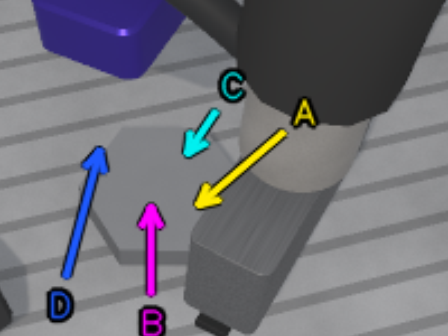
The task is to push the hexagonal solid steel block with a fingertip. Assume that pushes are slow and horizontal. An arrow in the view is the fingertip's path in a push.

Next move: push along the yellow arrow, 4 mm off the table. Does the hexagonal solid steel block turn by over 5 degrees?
Yes.
